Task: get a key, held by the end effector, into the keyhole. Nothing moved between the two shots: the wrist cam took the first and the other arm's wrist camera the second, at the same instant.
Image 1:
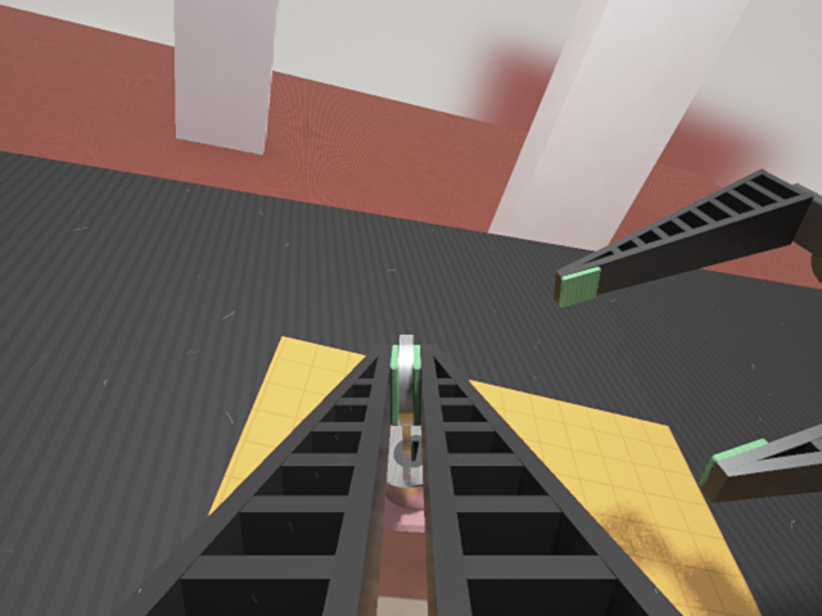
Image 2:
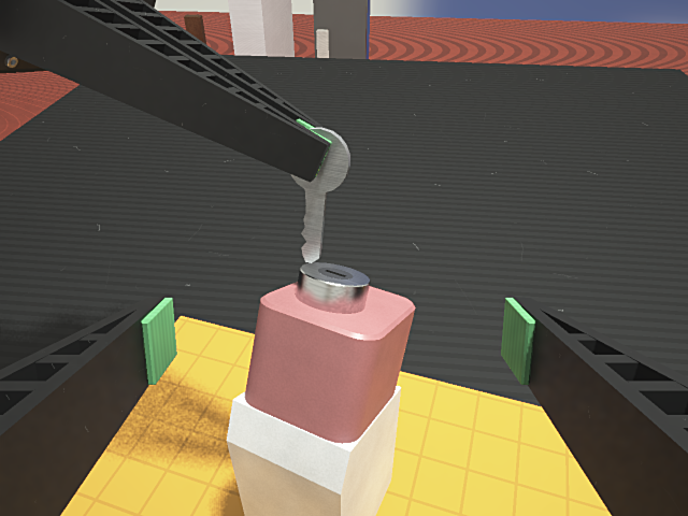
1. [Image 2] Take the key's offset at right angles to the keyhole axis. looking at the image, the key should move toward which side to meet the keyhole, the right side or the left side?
the right side
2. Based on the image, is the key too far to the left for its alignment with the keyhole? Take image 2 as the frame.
Yes
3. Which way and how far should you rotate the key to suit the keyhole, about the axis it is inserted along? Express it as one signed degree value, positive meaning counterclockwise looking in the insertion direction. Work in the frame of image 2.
-10°
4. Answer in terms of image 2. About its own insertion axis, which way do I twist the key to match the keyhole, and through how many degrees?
Clockwise, through 10 degrees.
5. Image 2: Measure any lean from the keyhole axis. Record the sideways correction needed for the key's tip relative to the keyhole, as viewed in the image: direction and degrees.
Left, 5°
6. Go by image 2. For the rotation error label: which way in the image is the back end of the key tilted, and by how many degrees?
Left, 5°
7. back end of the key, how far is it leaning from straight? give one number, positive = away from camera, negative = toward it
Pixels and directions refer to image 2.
-10°
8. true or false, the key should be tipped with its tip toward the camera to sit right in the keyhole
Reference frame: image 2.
true
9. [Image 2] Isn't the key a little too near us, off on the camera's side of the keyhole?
No
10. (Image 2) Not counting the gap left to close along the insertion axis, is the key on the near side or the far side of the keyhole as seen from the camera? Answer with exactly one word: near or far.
far
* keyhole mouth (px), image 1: (413, 451)
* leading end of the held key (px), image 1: (407, 477)
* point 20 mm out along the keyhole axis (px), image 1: (403, 410)
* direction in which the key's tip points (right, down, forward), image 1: [0.00, 0.83, 0.56]
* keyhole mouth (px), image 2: (335, 273)
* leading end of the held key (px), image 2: (309, 261)
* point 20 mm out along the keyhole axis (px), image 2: (344, 227)
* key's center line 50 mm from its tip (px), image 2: (319, 145)
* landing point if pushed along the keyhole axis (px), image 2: (308, 265)
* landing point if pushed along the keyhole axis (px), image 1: (407, 481)
